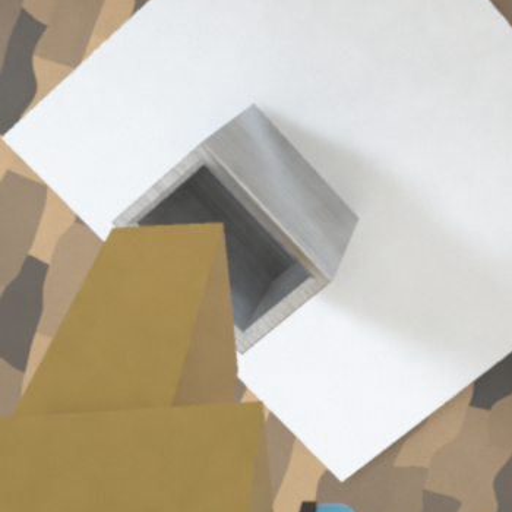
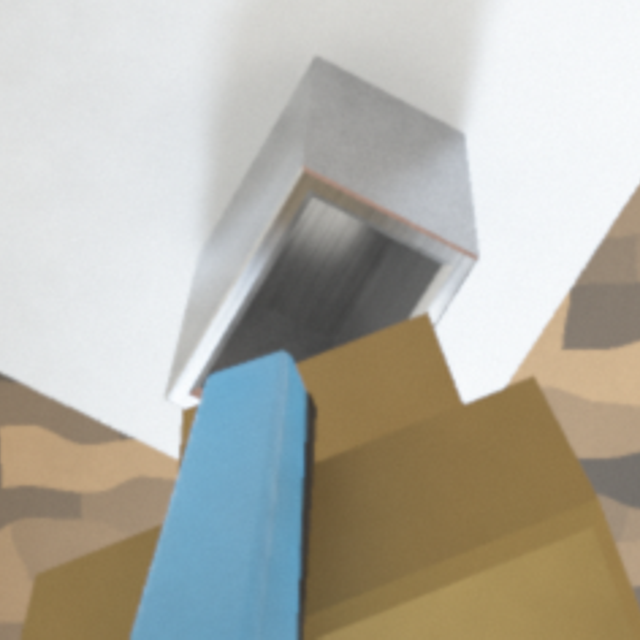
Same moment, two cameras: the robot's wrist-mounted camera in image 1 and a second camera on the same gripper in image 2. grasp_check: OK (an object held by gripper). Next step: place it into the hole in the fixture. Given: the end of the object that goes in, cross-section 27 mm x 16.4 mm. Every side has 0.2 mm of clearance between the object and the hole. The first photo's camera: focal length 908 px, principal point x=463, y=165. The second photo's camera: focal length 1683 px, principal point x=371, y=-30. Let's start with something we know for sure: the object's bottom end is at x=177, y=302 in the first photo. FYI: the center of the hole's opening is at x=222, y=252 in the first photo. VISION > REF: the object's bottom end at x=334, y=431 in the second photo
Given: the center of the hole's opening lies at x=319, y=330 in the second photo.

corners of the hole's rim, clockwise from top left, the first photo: x=134, y=224, x=202, y=165, x=309, y=279, x=241, y=334
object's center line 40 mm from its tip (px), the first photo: x=119, y=480
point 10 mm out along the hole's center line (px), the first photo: x=206, y=272
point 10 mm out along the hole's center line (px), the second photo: x=315, y=375
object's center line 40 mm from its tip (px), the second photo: x=366, y=622
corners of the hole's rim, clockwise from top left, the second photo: x=312, y=200, x=443, y=268, x=325, y=454, x=198, y=391
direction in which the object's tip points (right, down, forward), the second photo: [-0.09, -0.11, 0.99]
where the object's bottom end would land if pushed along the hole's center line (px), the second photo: x=339, y=340
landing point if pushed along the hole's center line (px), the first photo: x=211, y=260
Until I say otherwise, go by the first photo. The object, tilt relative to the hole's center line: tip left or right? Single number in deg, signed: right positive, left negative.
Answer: -7
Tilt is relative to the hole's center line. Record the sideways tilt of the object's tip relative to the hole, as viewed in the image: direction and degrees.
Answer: Left, 7°
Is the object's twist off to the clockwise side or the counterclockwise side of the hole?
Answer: clockwise
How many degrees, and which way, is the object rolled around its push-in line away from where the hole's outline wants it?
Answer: 40° clockwise.
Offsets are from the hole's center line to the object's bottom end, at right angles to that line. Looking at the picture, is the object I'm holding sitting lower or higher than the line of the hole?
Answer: lower
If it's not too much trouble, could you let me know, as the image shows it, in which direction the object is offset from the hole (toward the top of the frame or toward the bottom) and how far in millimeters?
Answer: Toward the bottom of the frame, 1.6 mm
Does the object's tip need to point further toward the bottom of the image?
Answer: Yes
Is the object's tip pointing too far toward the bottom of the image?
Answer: No
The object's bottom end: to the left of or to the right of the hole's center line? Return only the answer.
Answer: left
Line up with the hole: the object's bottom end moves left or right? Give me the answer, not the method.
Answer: right
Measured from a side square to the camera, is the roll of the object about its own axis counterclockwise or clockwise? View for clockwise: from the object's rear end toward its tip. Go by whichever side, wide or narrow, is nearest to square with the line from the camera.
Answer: counterclockwise
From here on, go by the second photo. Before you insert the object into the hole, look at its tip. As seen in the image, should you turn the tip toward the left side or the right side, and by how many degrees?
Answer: The right side, 5 degrees
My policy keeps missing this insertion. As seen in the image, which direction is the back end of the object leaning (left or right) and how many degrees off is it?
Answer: Right, 5 degrees
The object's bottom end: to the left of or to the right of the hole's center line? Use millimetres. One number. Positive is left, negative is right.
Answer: -2.3
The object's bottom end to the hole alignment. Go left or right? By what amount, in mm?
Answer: left, 2.3 mm
